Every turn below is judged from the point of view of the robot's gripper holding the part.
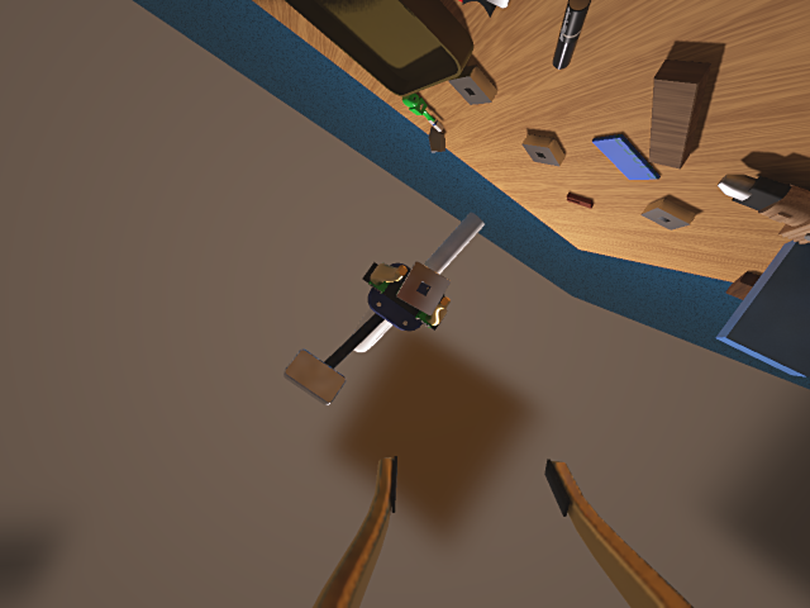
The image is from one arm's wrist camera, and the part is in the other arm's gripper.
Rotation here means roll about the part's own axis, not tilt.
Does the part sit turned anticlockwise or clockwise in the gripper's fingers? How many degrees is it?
Clockwise, 6.0 deg

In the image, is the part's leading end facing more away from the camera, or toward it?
Toward
